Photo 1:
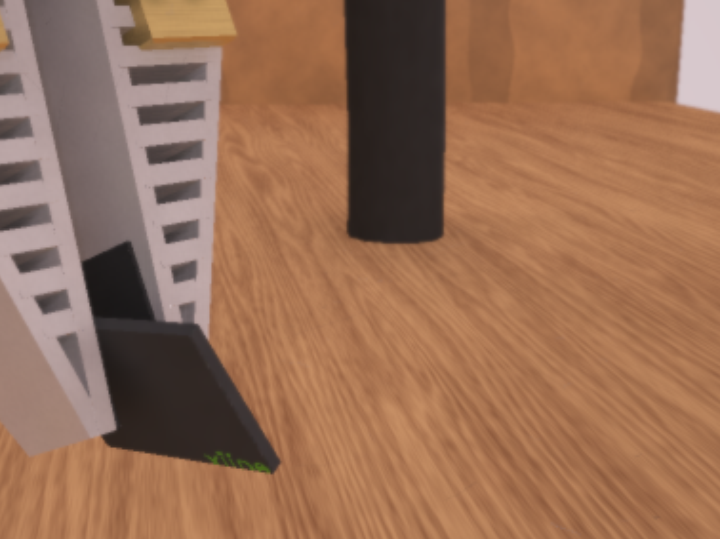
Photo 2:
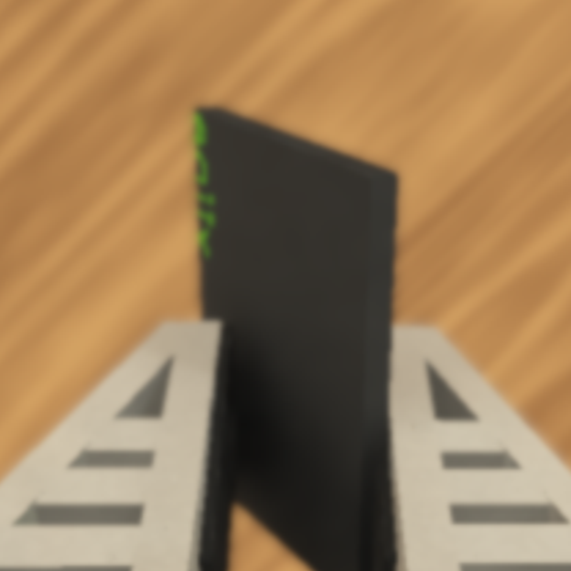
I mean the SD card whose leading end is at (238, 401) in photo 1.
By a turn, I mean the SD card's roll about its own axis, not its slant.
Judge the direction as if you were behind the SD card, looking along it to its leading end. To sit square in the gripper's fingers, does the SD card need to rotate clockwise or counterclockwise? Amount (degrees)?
31° counterclockwise

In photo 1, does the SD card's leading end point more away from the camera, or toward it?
Toward

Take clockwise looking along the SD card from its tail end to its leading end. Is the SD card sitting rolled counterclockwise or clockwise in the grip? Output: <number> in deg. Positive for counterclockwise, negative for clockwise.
-31

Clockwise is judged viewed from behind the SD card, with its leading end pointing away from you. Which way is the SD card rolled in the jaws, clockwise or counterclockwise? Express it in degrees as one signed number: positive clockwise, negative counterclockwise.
31

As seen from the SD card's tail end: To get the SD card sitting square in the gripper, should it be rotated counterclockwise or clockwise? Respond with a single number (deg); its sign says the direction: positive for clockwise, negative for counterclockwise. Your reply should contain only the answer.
-31
